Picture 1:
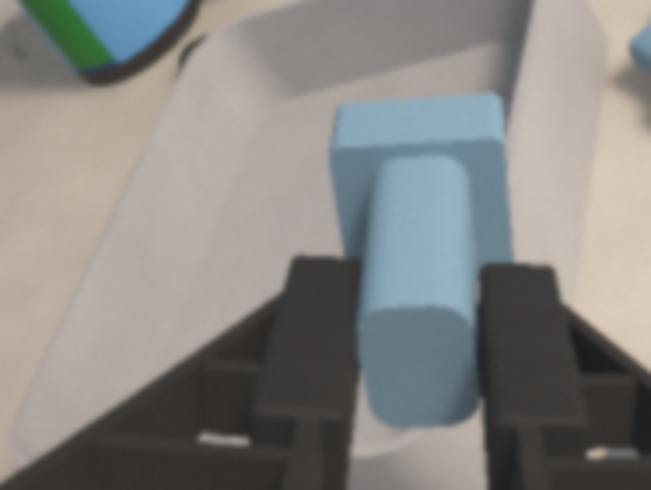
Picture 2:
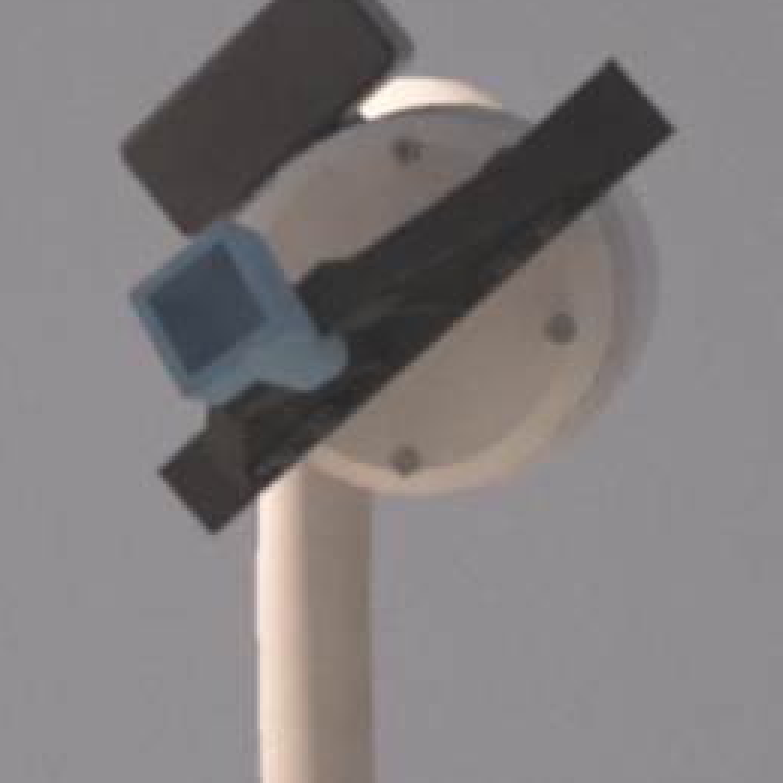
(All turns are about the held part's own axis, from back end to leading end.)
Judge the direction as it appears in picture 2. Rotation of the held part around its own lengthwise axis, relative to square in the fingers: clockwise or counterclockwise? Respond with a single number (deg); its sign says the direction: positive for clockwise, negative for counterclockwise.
+7

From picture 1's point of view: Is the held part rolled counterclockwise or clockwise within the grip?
counterclockwise

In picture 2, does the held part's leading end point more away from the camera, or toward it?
toward

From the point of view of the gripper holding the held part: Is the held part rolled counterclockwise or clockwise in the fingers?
counterclockwise
